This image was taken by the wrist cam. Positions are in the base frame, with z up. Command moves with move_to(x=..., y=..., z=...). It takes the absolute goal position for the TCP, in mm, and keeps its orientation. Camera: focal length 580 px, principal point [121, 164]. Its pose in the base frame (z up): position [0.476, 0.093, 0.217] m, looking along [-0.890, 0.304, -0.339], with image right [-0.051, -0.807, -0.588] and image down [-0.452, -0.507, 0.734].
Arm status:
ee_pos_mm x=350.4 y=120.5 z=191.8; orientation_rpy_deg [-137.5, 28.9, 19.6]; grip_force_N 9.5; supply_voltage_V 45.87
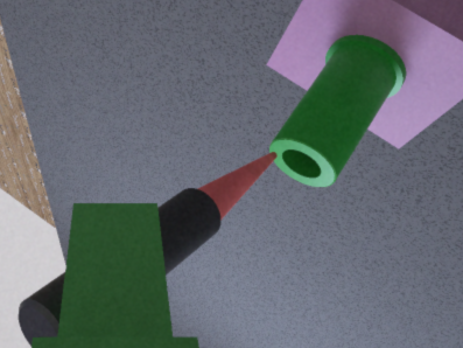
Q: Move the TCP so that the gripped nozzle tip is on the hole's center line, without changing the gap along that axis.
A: move_to(x=348.1, y=112.4, z=191.8)

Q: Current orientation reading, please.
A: [-137.5, 28.9, 19.6]
